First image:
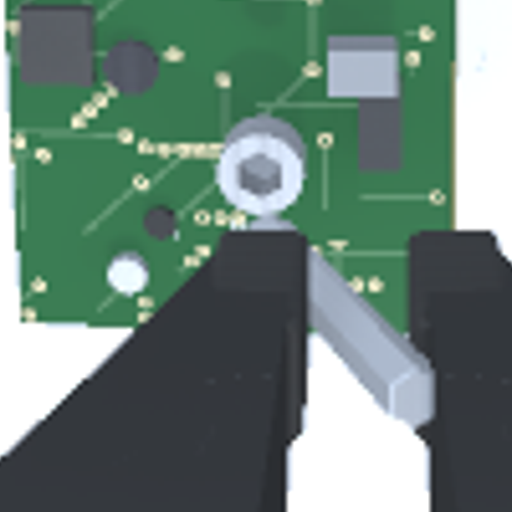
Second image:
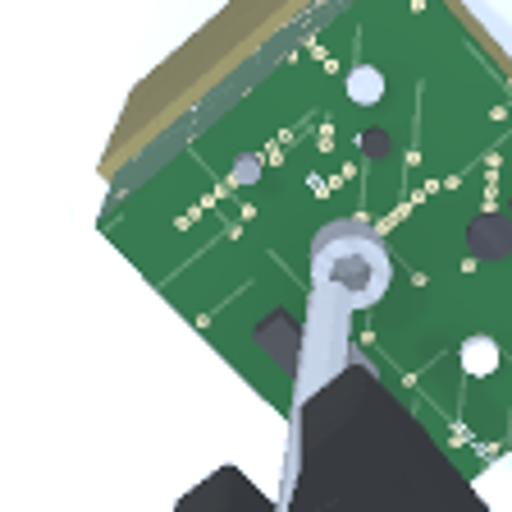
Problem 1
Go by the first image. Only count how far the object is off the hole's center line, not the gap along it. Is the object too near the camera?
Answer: No
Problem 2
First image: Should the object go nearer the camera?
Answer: Yes
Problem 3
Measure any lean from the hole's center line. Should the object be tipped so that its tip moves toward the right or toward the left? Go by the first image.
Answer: Its tip should move toward the right.
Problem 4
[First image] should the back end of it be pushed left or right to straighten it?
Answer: left
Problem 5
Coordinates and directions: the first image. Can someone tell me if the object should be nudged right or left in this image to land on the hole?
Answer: It should be nudged left.
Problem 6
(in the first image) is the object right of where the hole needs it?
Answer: yes
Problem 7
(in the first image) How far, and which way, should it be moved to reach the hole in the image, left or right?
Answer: 1.8 mm left
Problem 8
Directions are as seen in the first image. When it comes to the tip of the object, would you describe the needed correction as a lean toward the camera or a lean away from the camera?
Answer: Toward
